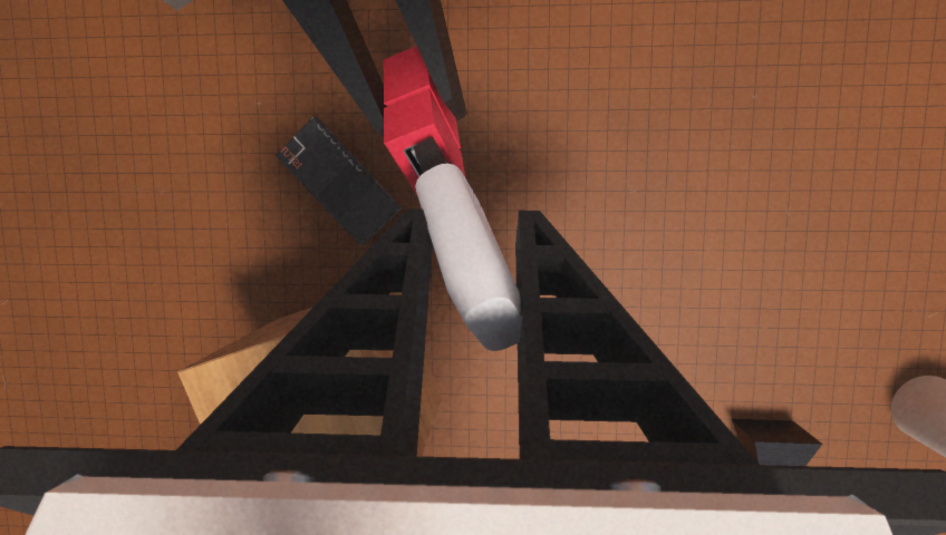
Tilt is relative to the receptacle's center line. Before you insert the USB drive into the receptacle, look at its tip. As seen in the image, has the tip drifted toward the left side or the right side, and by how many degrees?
The left side, 9 degrees
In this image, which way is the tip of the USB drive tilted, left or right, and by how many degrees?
Left, 9 degrees
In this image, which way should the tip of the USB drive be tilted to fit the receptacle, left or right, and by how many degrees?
Right, 9 degrees
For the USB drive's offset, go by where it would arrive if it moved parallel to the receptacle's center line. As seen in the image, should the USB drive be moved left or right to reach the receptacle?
Left
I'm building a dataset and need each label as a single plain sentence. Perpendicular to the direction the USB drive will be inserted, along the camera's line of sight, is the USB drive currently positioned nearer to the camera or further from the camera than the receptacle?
It is positioned nearer to the camera.
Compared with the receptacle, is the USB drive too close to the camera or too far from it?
Too close
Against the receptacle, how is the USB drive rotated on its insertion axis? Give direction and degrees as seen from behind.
Anticlockwise 3°
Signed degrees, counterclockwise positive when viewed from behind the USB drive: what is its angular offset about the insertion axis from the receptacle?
+3
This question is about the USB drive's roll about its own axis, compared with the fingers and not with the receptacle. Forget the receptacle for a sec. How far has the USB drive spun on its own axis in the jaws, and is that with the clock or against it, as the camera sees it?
24 degrees against the clock
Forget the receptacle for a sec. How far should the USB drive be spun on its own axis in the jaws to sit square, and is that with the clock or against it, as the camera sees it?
24 degrees with the clock
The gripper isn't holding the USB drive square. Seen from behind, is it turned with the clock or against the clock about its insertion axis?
It's turned against the clock.
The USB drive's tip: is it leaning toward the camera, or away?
away
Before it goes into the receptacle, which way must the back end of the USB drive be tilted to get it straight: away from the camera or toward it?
The back end must be tilted 4° away from the camera.
